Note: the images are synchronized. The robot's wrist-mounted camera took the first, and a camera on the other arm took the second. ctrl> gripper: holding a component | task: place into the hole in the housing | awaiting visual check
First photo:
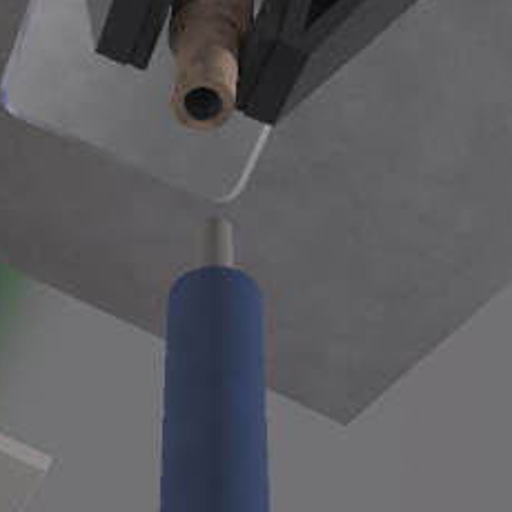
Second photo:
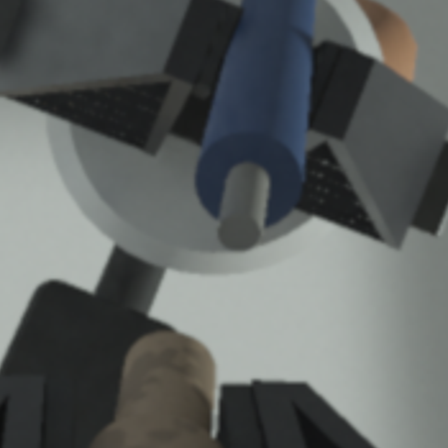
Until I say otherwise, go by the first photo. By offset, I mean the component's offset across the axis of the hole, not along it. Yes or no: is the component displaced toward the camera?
No

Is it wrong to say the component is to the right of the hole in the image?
No

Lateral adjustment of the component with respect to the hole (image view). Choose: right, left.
Left

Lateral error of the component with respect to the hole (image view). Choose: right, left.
Right

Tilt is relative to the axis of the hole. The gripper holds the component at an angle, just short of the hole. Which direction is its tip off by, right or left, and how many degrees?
Left, 3 degrees
